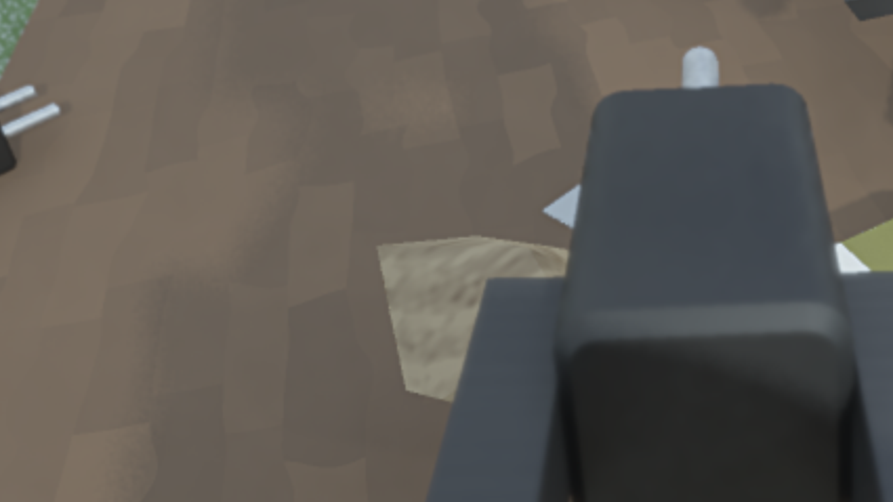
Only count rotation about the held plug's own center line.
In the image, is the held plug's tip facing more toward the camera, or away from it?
away
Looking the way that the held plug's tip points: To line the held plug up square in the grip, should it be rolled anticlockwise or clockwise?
clockwise
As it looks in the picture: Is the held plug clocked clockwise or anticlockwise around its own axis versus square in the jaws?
anticlockwise
